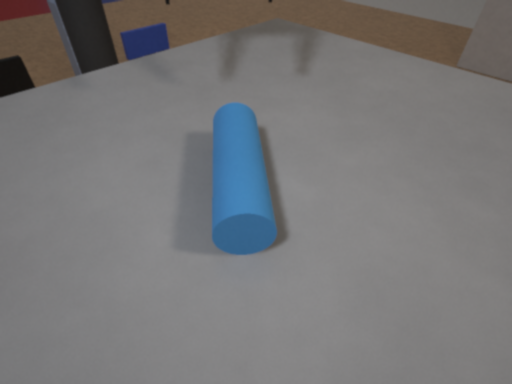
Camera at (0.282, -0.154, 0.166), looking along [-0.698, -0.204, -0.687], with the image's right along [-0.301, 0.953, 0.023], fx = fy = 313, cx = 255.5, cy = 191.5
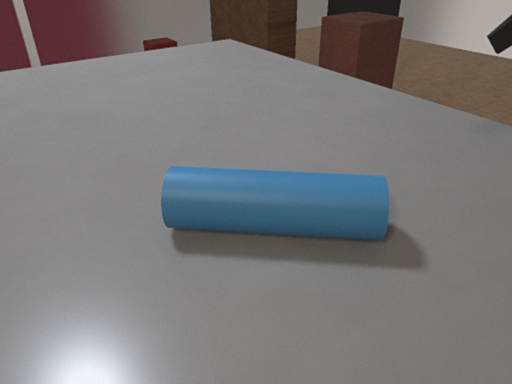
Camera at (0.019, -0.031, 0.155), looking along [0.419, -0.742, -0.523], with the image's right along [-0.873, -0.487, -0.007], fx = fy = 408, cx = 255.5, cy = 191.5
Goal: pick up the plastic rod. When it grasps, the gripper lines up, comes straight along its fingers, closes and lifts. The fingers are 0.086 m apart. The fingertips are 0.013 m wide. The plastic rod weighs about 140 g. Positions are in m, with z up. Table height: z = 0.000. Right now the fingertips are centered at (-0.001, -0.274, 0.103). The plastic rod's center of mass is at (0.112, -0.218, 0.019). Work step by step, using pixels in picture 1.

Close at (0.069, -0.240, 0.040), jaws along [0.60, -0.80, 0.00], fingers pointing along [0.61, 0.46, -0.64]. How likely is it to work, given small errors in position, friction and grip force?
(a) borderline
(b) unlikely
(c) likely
Open fingertips: (177, 117) and (279, 102)
Their height above the table: 0.040 m
Way in: clear.
The fingers overlap it by 0.005 m from their tips.
They meet a corner or a slope.
That's too steep for friction to hold.
Answer: b
